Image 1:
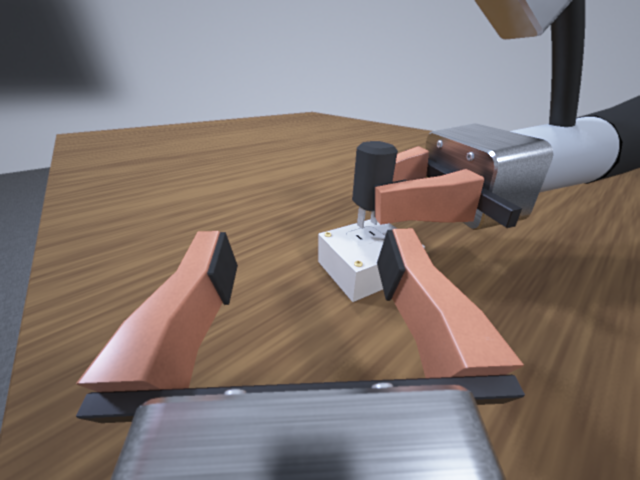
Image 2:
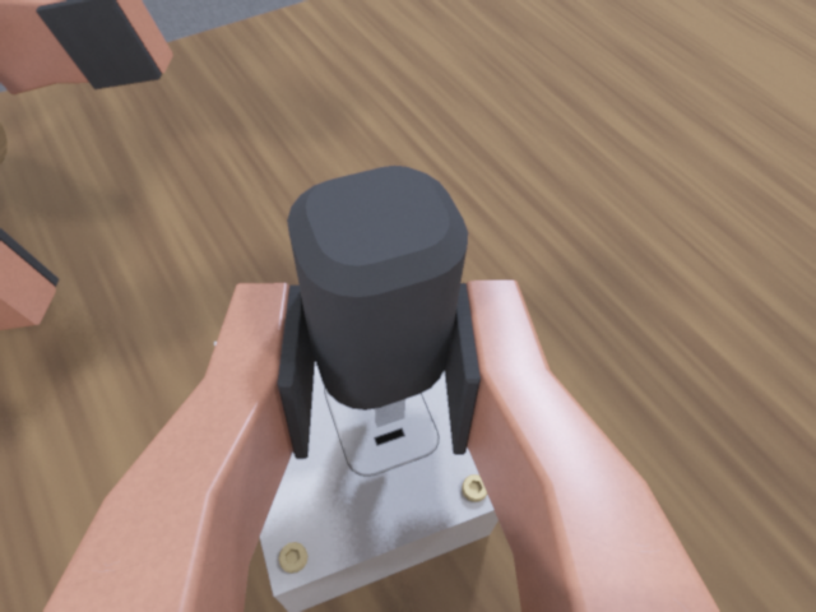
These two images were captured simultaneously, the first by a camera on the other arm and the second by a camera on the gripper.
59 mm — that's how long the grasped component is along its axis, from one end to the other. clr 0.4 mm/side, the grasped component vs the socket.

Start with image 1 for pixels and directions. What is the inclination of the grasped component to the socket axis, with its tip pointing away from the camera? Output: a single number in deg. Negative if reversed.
0
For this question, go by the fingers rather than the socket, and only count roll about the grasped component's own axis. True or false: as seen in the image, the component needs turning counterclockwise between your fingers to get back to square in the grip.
False
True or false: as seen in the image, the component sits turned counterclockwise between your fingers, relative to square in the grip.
True
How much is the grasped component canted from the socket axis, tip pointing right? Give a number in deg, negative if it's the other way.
0
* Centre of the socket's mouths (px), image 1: (365, 235)
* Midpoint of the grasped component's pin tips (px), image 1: (366, 225)
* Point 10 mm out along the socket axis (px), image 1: (367, 224)
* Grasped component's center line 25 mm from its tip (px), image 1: (370, 194)
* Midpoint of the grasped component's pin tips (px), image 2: (380, 395)
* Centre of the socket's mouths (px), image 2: (380, 412)
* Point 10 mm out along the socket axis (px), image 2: (380, 394)
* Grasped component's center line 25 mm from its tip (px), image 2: (379, 338)
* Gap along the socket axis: 9.0 mm
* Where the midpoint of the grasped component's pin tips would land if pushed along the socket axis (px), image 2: (380, 412)
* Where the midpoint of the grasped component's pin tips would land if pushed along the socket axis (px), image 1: (365, 235)
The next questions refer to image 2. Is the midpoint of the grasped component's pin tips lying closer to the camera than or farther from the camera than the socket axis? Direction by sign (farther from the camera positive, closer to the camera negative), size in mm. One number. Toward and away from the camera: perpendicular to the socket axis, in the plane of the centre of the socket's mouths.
+0.1
